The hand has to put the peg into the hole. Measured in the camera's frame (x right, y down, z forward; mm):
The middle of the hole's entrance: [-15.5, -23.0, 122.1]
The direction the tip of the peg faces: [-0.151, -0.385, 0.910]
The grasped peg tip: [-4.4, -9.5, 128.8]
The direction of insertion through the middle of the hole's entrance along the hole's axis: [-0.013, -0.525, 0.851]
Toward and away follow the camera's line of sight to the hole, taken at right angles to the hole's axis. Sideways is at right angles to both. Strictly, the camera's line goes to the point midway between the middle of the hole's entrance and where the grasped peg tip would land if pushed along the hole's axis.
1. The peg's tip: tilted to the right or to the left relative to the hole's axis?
Left
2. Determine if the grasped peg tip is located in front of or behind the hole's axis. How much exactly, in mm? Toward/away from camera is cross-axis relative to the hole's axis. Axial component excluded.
Behind, 13 mm
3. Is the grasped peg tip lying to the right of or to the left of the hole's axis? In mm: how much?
Right, 13 mm
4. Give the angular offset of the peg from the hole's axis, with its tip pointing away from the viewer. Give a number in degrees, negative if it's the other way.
10
